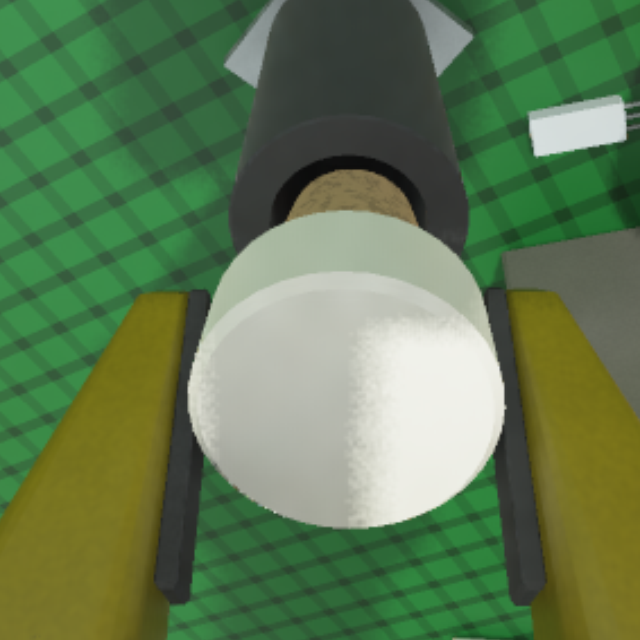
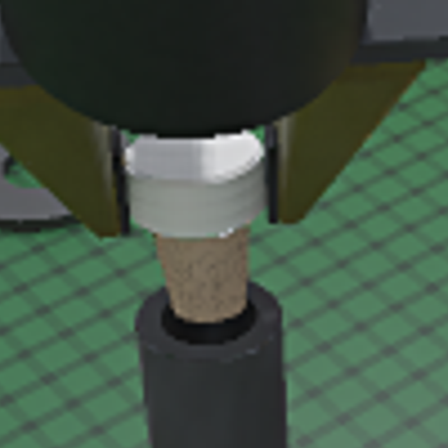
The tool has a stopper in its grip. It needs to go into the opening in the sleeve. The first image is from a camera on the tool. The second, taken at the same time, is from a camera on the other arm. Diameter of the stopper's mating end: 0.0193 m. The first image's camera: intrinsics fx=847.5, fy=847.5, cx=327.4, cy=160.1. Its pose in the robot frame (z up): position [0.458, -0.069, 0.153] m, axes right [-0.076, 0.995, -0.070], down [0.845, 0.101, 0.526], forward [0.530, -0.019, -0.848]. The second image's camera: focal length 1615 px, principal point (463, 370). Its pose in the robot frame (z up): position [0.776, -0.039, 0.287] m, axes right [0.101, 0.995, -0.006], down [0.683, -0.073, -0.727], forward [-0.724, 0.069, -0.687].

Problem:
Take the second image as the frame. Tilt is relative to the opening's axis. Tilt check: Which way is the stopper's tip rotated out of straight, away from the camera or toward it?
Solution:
The tip is rotated 5° toward the camera.

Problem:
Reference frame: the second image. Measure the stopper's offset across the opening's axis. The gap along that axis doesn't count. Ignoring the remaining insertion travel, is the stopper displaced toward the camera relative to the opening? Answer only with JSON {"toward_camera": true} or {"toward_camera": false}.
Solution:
{"toward_camera": false}

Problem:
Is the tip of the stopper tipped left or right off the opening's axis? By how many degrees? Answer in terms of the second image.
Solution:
Right, 2°

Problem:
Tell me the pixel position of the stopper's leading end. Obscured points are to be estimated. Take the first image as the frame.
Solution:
(352, 226)

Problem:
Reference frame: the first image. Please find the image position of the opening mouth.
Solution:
(348, 225)

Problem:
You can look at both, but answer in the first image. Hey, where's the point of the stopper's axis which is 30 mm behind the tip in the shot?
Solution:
(346, 380)

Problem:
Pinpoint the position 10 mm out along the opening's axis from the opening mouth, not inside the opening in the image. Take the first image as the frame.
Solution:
(348, 271)

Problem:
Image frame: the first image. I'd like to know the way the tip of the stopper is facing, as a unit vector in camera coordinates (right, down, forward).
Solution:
[0.04, -0.39, 0.92]

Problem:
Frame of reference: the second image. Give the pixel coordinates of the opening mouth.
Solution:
(209, 316)

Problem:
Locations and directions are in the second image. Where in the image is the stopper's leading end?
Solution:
(209, 302)

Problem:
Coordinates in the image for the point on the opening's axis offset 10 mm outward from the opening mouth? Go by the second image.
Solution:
(205, 276)

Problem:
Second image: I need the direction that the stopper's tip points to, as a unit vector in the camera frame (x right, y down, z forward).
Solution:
[0.01, 0.83, 0.56]

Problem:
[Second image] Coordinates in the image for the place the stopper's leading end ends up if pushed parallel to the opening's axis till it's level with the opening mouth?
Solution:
(210, 311)

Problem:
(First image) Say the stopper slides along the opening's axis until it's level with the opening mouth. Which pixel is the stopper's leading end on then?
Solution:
(351, 215)

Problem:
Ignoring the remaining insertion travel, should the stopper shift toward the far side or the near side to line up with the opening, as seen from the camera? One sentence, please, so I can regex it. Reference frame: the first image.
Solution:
It should shift toward the far side.

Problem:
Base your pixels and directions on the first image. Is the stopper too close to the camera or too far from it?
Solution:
Too close

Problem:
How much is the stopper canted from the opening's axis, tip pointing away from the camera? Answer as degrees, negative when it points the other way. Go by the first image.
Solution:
5

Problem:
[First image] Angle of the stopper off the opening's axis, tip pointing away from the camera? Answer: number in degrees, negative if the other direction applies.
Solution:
5
